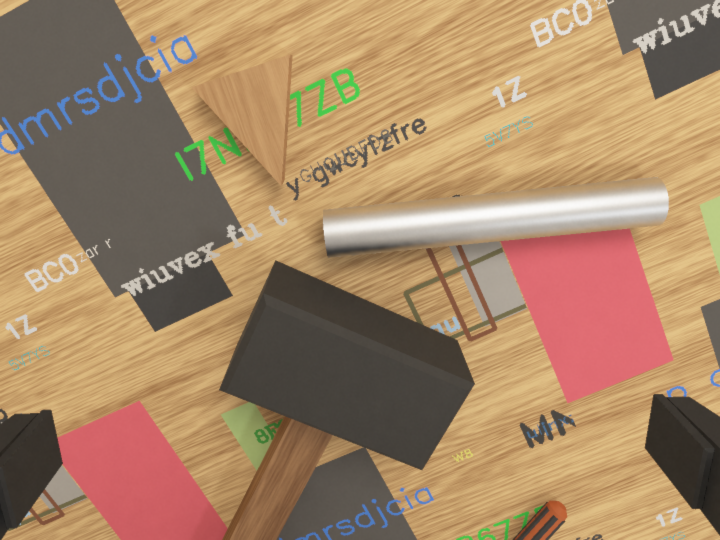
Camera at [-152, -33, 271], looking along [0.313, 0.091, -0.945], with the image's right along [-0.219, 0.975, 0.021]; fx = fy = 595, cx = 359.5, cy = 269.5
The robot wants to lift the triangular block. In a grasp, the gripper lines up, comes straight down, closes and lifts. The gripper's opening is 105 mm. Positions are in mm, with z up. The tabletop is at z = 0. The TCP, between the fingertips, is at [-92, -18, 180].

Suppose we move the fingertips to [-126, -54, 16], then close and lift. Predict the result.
A finger catches its edge, and pushes it aside.

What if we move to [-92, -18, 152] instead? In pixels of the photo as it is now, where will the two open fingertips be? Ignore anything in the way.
[116, 361] and [588, 350]

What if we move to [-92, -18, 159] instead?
[102, 378] and [601, 366]
